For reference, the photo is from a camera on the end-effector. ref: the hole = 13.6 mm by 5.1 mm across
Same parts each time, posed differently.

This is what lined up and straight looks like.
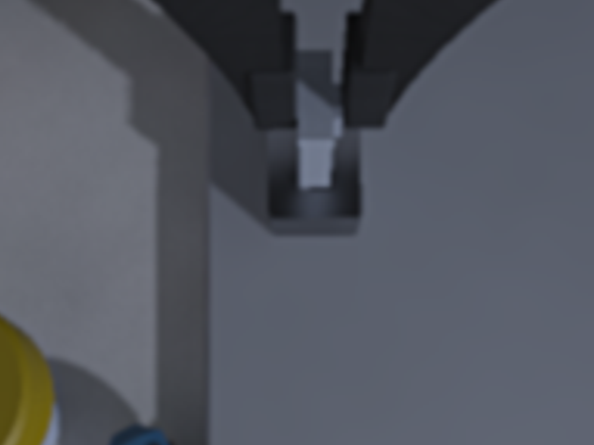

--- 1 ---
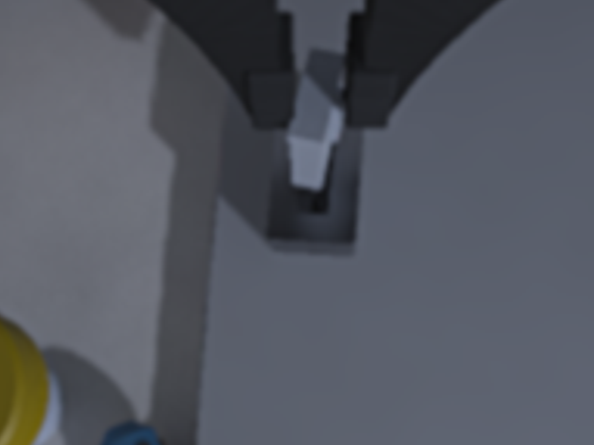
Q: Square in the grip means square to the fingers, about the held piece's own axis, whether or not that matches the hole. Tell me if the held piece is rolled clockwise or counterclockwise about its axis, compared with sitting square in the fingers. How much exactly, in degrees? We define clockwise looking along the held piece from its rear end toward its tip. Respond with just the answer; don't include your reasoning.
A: Clockwise, 13 degrees
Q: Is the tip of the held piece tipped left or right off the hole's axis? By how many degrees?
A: Left, 3 degrees
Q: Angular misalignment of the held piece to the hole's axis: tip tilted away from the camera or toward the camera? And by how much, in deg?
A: Toward, 3 degrees
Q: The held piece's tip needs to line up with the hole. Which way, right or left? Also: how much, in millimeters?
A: Left, 0.4 mm
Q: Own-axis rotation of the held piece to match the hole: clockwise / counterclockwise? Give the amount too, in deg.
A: Counterclockwise, 8 degrees
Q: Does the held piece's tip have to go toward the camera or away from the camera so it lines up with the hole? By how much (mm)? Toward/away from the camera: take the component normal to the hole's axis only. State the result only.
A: Toward, 2.2 mm
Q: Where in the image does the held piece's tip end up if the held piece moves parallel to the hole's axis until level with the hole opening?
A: (316, 163)

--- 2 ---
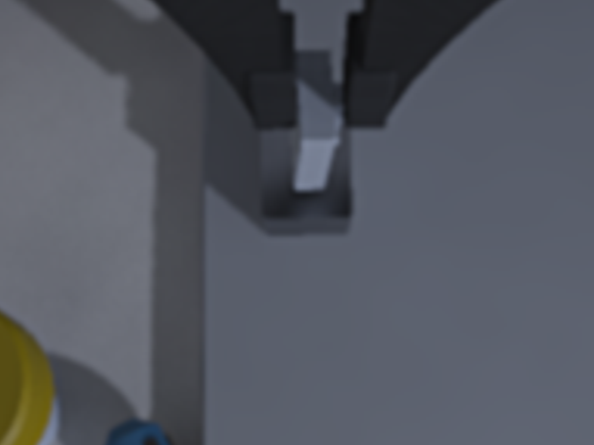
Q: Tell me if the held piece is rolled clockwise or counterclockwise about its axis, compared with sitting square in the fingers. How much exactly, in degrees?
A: Counterclockwise, 3 degrees
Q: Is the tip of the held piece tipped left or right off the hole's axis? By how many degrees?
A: Left, 4 degrees
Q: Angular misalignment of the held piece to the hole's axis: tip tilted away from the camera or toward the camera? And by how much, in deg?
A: Toward, 1 degree
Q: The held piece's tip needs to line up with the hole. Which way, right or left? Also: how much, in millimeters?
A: 0.0 mm
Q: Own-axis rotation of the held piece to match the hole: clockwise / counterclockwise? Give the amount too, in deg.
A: Clockwise, 3 degrees
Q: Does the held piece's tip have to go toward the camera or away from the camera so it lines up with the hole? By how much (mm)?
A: Away, 1.9 mm
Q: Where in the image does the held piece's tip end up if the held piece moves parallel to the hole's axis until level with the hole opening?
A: (306, 163)
